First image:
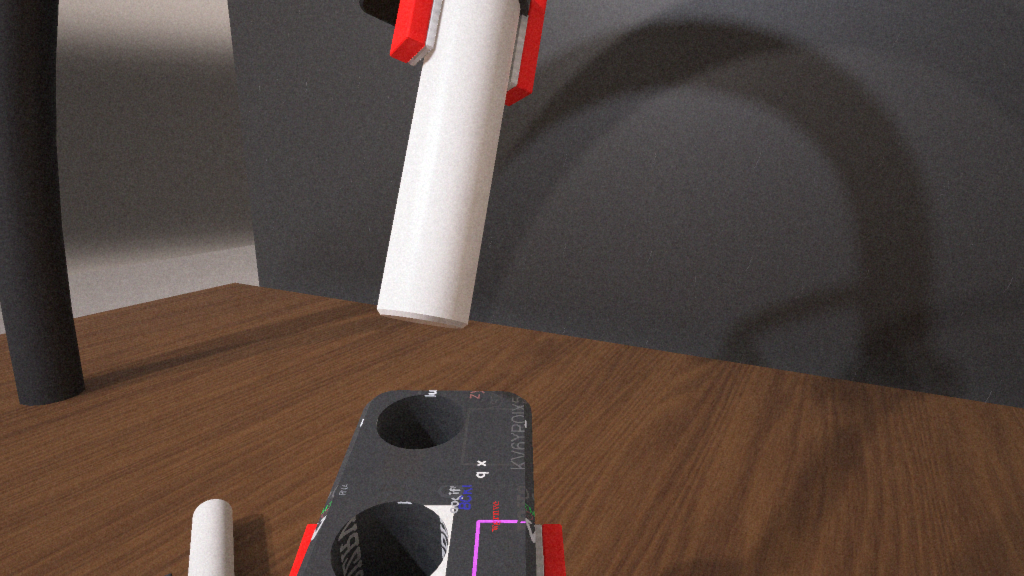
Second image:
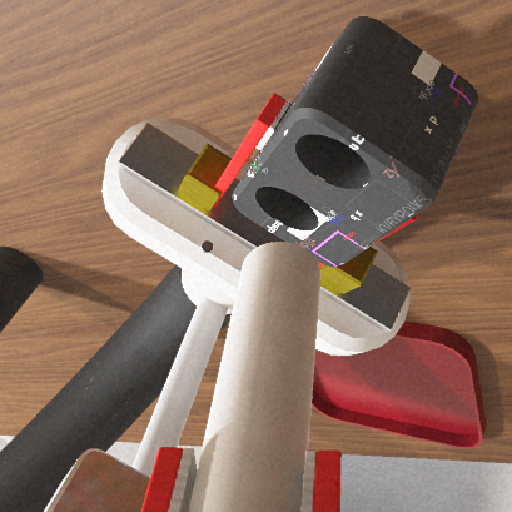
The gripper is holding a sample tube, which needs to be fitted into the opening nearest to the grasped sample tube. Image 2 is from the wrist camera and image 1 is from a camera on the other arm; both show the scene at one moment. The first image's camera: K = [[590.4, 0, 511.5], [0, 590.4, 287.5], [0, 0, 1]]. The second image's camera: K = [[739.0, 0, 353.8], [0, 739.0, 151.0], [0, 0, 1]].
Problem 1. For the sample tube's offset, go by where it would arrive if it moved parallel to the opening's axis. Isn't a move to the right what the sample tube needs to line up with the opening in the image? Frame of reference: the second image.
No
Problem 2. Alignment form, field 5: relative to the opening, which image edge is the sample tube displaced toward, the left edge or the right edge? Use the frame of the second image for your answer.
Right edge
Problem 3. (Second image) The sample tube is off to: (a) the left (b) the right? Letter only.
b
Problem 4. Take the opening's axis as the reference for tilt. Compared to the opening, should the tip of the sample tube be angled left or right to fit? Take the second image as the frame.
Right.
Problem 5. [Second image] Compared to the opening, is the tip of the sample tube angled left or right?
Left.
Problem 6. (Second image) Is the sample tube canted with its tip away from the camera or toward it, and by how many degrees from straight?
Tip away from the camera, 31°
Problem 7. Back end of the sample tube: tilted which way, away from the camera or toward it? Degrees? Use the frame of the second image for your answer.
Toward the camera, 31°
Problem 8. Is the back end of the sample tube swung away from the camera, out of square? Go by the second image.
No
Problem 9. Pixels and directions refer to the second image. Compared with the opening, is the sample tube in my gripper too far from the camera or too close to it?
It's too far from the camera.
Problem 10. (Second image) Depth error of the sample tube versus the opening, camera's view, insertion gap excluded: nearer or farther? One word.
farther
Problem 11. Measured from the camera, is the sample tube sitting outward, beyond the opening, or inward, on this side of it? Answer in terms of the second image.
Outward
